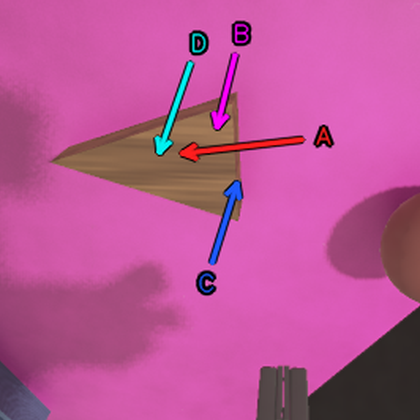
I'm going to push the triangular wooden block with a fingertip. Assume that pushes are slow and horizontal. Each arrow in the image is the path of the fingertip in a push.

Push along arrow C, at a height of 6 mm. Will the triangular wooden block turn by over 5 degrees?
Yes
